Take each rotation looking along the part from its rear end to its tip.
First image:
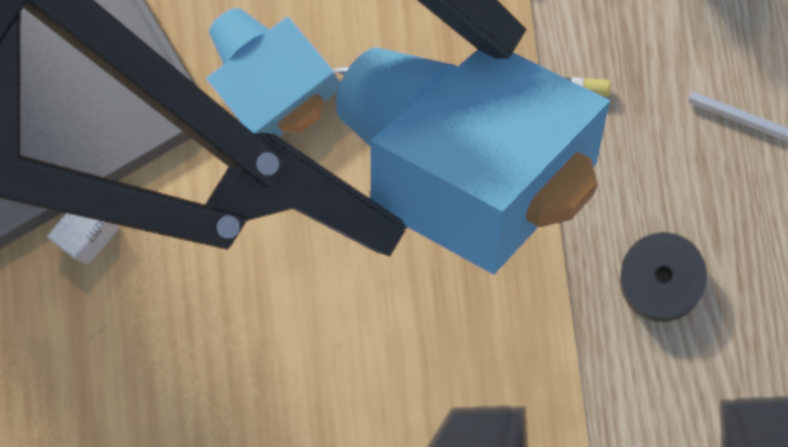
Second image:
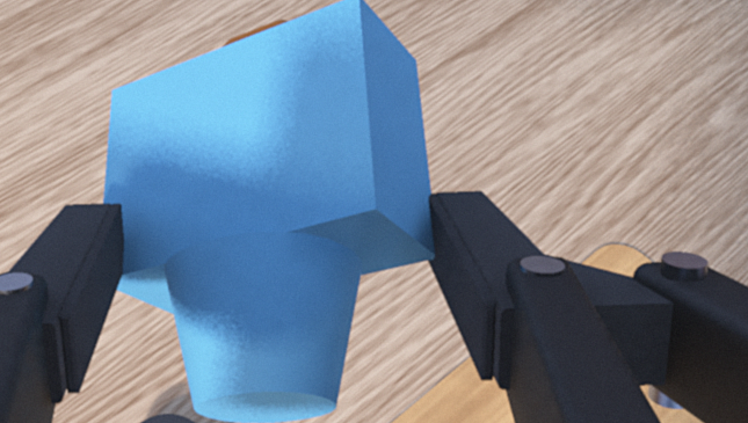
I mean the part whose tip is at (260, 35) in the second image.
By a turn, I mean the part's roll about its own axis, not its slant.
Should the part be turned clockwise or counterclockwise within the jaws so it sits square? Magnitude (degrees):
31 degrees clockwise
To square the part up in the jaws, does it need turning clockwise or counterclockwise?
clockwise
